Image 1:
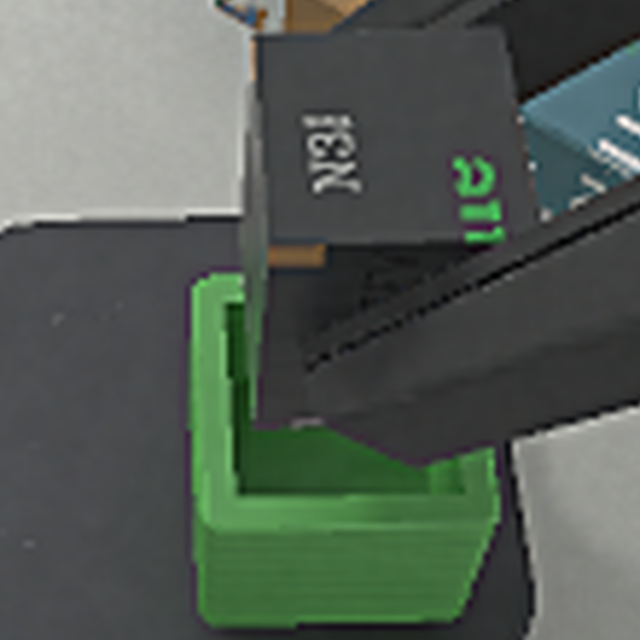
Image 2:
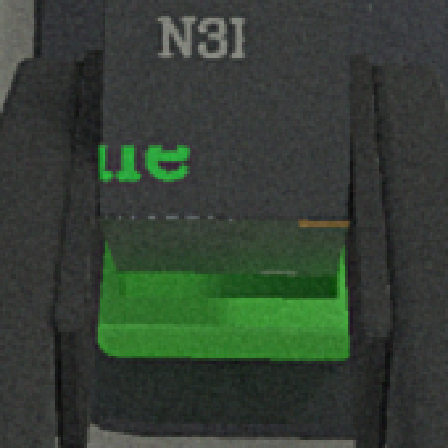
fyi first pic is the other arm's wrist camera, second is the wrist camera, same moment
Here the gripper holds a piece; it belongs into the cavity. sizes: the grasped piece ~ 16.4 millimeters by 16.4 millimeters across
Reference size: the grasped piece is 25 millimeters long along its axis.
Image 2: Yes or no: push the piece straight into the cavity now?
Yes. It's lined up and straight, so guide it straight in.
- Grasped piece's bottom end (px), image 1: (355, 327)
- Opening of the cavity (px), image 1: (339, 393)
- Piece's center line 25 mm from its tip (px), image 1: (392, 130)
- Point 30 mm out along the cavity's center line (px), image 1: (377, 178)
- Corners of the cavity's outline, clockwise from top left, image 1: (223, 301), (435, 296), (464, 493), (235, 498)
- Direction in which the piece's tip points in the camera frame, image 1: [0.03, 0.57, 0.82]
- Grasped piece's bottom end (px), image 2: (228, 167)
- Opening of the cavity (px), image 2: (230, 188)
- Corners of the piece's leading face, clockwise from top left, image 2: (123, 60), (336, 63), (335, 275), (117, 272)
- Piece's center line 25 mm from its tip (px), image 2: (225, 95)
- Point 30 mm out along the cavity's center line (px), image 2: (232, 110)
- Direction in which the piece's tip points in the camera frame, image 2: [0.00, 0.23, 0.97]
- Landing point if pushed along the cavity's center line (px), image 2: (227, 192)
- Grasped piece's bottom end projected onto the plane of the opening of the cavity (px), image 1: (343, 396)
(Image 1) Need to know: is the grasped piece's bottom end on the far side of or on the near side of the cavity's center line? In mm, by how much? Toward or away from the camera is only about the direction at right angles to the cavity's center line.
Near side, 0.1 mm
